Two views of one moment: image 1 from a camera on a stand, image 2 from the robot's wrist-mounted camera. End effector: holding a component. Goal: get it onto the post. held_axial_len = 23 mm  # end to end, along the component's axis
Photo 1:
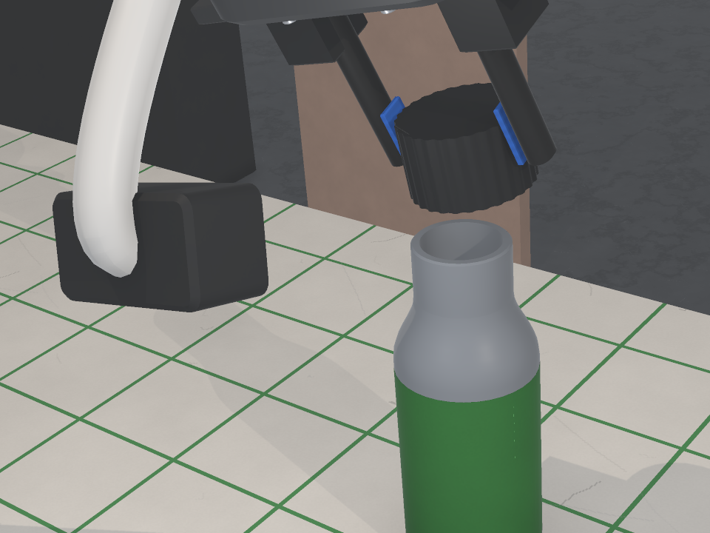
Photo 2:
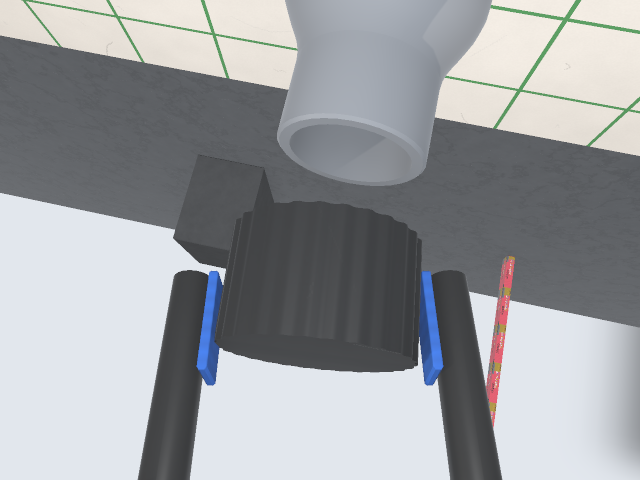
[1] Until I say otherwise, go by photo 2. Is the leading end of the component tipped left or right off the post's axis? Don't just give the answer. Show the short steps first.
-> Leading end at [327, 241]
20 mm back along its center line: [316, 340]
If it were straight, that would be at [305, 339]
The difference has a component of 11.2 px right
At about 5.25 px/mm, that's 11.2 / 5.25 = 2.1 mm
Its back end leans asin(2.1 / 20) = 6° that way, so its leading end points left
Final answer: Left
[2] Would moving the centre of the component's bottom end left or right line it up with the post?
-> Right
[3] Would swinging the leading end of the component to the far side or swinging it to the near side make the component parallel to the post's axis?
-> Near side
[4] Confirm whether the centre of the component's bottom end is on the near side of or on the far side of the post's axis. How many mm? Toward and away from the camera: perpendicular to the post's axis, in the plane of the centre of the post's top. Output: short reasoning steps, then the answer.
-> Photo 2: leading end at [327, 241], post at [349, 156]
Photo 1: leading end at [474, 182], post at [461, 240]
Let g be the gap along the axis, d the offset away from photo 2's camera, and s the offset to the right in photo 2
s ≈ -0.7 mm
In photo 2 it looks 17.7 mm out along the axis: 0.91 g + 0.41 d = 17.7
In photo 1 it looks 4.5 mm across the axis (right is positive): 0.61 d - 0.79 s = 4.5
Solving: g = 16.5 mm, d = 6.5 mm
Final answer: Far side, 6.5 mm
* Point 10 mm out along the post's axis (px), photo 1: [459, 210]
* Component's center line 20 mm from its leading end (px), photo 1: [461, 119]
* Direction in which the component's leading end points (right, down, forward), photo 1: [0.22, 0.86, 0.47]
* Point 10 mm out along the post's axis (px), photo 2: [339, 202]
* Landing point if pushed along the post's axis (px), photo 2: [343, 167]
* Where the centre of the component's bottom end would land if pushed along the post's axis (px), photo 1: [475, 232]
